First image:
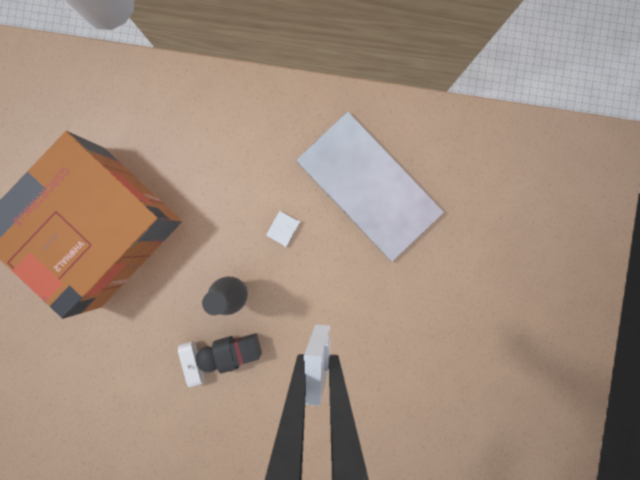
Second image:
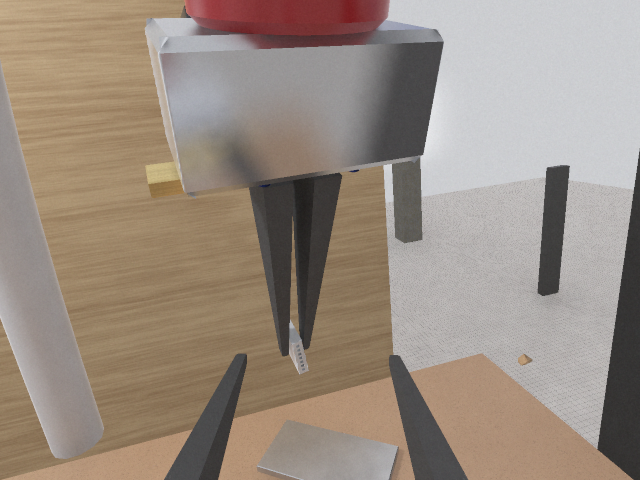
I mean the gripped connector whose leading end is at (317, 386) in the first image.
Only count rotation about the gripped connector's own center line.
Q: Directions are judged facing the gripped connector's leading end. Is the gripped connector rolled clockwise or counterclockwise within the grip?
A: Counterclockwise

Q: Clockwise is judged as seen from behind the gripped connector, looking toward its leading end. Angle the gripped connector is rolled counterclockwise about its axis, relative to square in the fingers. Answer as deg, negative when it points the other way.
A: -8

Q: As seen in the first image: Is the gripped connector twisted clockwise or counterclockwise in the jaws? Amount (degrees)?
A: Clockwise, 8 degrees

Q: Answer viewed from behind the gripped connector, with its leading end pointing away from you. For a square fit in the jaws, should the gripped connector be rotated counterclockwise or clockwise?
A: Counterclockwise

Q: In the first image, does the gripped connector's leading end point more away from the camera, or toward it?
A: Away

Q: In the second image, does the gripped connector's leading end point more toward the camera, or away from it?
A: Toward
